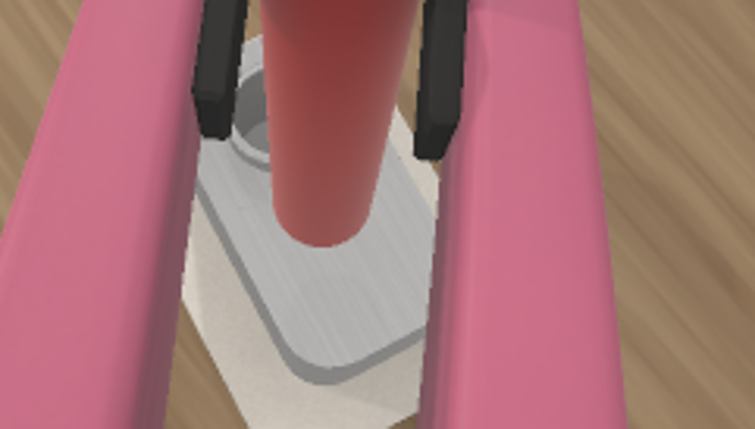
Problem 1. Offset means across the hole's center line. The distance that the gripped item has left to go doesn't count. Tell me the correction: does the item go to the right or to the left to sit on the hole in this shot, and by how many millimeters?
To the left, 6.8 millimeters

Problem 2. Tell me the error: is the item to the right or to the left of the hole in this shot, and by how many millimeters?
To the right, 6.8 millimeters

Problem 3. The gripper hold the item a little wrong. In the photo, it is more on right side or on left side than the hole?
Right side

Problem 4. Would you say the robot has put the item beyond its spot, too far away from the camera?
No

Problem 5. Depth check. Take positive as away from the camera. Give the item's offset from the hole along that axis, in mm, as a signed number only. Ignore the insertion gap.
-15.5
